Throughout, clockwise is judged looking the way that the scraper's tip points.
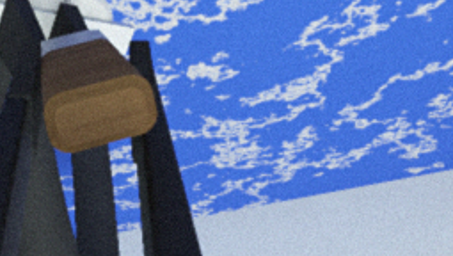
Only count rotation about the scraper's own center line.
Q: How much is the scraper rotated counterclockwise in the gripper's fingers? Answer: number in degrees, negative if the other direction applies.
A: 13

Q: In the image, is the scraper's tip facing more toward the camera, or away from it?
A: away

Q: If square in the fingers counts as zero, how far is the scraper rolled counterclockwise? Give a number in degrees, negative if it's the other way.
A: 13
